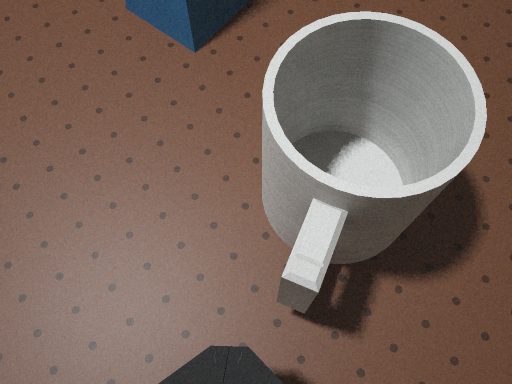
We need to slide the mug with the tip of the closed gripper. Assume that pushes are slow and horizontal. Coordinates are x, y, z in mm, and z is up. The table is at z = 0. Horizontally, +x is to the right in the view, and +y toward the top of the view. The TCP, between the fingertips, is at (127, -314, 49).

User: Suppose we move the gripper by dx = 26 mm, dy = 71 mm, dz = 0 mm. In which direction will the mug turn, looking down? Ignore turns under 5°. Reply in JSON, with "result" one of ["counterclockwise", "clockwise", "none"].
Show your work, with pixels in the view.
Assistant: The push goes from (229, 354) to (300, 157).
In the view, it goes mostly up.
The center of mass is at (342, 172). Projected to the push's height, it's at (349, 155).
The push's line passes left of the center of mass.
Pushing up, left of the center of mass, turns it clockwise.
Answer: {"result": "clockwise"}
